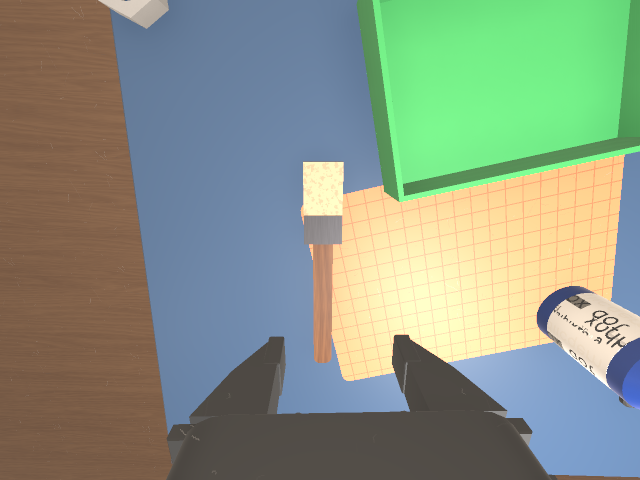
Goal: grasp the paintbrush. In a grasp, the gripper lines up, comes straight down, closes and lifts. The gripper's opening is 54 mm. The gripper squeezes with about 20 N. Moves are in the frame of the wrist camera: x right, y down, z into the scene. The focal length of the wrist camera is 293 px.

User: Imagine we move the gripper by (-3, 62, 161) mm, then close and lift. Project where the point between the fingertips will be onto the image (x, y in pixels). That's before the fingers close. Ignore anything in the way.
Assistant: (325, 351)

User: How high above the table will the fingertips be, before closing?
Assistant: 4 mm

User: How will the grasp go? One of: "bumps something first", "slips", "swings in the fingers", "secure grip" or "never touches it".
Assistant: secure grip

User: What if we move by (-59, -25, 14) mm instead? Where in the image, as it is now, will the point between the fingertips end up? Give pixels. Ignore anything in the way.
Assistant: (229, 294)

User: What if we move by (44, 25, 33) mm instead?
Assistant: (406, 370)
